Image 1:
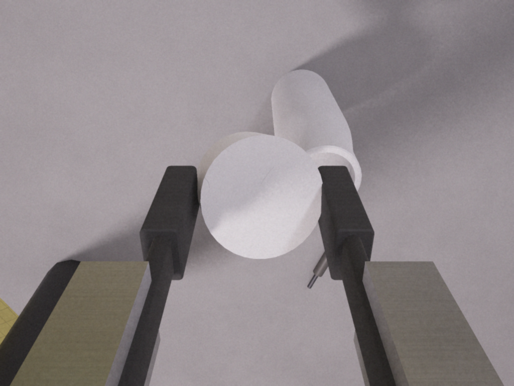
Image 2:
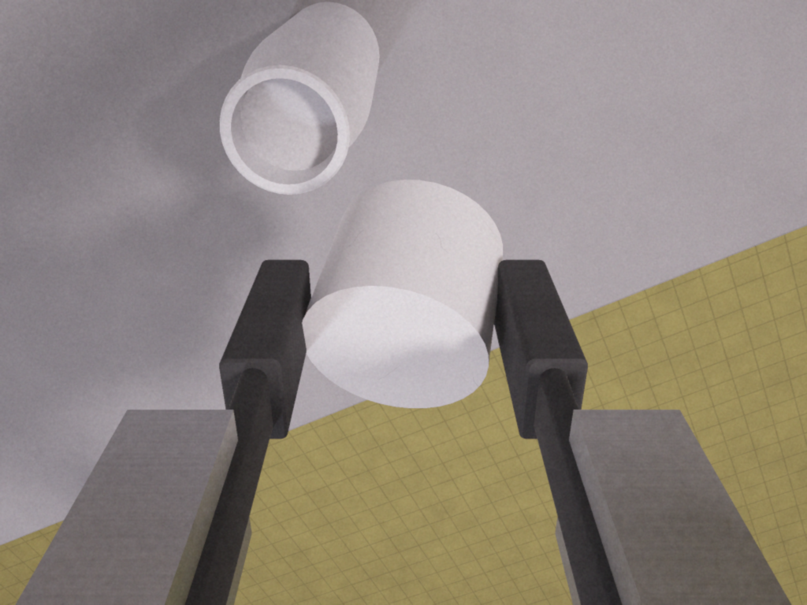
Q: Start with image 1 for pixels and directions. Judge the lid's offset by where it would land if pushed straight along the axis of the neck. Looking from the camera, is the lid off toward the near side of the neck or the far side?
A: Near side

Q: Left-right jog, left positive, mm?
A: -32.2 mm

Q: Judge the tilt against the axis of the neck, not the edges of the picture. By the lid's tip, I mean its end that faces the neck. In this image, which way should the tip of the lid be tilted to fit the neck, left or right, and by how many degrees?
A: Right, 14 degrees

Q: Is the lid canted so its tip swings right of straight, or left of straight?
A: Left

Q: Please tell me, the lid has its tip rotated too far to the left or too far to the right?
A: Too far to the left.

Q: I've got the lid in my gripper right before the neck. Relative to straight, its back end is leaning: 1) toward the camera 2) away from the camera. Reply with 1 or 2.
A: 1

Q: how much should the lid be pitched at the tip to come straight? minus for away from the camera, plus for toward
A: +17°

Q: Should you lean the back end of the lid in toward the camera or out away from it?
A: away
